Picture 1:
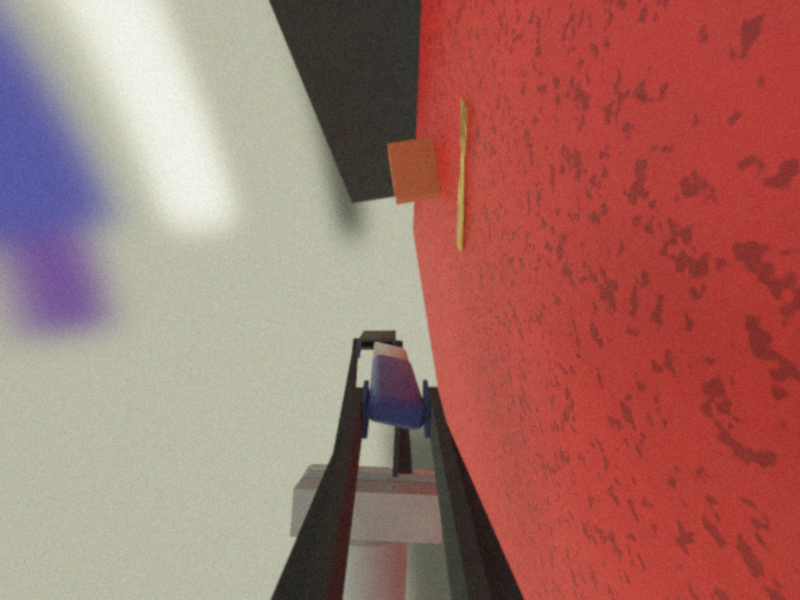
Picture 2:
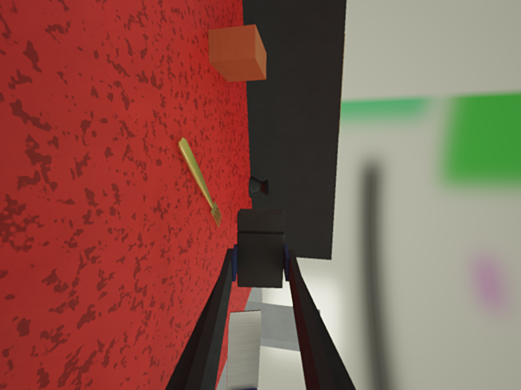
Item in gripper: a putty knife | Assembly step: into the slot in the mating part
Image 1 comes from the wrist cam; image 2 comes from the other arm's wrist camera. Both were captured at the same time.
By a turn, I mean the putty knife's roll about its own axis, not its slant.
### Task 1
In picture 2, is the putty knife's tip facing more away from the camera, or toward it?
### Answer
toward
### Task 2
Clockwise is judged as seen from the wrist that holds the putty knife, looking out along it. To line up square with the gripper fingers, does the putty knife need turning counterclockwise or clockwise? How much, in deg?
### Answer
counterclockwise, 14 deg
